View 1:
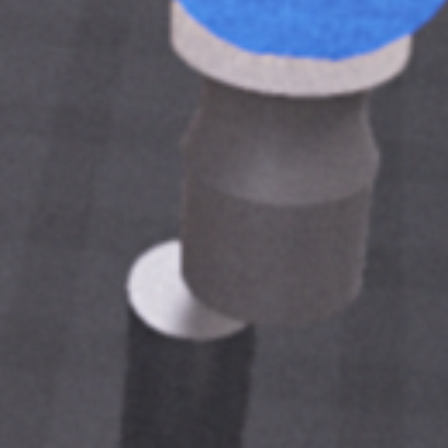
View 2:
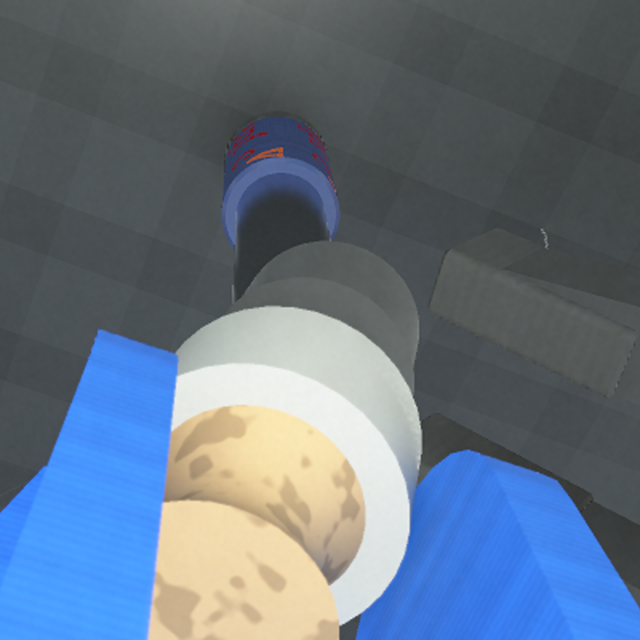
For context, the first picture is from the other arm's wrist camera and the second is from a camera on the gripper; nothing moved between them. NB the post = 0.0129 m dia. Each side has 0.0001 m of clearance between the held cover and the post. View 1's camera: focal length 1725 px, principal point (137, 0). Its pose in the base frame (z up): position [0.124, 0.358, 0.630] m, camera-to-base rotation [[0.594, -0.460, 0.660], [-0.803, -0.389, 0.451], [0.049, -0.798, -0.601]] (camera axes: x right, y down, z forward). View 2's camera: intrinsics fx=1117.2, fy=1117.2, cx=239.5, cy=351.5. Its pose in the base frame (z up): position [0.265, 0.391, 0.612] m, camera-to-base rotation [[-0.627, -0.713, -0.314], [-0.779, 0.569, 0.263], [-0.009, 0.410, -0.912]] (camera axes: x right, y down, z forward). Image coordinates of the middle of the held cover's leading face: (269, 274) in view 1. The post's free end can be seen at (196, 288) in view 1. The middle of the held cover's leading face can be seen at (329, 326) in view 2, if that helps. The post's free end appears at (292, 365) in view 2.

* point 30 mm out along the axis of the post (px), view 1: (220, 46)
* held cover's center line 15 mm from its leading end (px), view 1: (281, 136)
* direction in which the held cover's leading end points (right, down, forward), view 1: [-0.04, 0.91, 0.42]
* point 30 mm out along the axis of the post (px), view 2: (306, 526)
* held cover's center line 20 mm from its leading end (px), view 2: (294, 409)
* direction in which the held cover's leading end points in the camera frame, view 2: [0.21, -0.36, 0.91]
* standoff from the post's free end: 4.0 mm
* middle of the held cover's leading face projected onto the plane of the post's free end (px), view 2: (327, 310)
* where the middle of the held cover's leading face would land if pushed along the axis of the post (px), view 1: (265, 303)

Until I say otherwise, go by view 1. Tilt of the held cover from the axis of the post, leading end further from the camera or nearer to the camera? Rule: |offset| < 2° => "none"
nearer

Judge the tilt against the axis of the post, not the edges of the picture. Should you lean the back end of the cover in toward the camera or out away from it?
toward

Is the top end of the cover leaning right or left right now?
Left

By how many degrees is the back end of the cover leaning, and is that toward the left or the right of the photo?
2°, toward the left.

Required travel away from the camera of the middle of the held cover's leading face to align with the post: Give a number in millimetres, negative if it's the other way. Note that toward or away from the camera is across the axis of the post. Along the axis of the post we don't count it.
0.8

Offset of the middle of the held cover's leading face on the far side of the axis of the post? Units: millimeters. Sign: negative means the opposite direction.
-0.8

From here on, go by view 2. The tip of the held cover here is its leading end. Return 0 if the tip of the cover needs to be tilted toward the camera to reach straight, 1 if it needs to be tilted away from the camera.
0

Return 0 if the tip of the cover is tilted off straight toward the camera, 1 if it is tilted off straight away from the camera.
1
